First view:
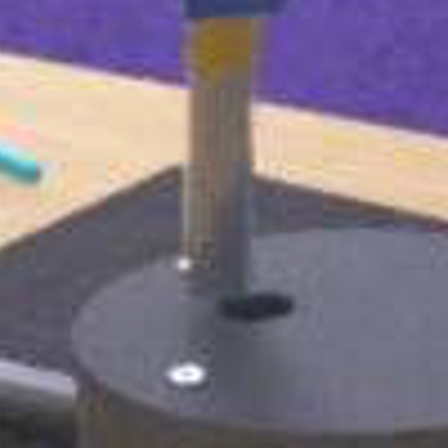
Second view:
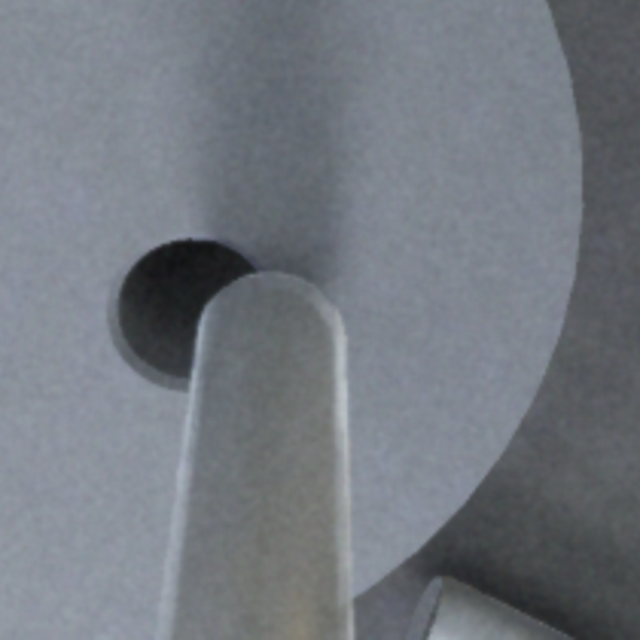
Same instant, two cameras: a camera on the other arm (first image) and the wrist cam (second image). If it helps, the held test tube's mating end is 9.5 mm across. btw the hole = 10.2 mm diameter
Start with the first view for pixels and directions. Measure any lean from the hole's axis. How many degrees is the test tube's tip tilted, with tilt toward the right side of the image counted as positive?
-2°
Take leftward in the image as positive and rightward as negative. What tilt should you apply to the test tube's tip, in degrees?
-2°
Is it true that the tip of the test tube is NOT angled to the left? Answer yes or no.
no
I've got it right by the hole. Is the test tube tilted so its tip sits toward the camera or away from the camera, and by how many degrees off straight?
Tip toward the camera, 8°
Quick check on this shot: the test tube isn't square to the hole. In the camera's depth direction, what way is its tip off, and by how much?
Toward the camera, 8°
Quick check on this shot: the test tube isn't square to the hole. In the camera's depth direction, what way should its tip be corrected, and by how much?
Away from the camera, 8°
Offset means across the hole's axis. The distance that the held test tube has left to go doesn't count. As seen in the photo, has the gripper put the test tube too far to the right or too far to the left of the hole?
It has put it too far to the left.
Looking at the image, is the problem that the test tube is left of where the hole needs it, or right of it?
It's left of it.
